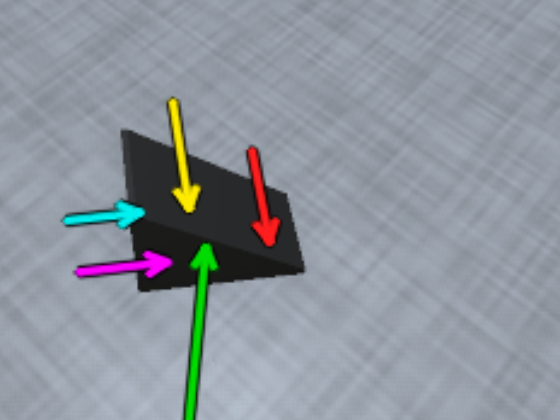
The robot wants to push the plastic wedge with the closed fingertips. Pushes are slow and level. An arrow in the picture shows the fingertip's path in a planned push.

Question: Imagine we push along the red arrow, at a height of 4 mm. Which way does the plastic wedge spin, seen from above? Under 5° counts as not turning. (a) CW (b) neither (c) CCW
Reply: a
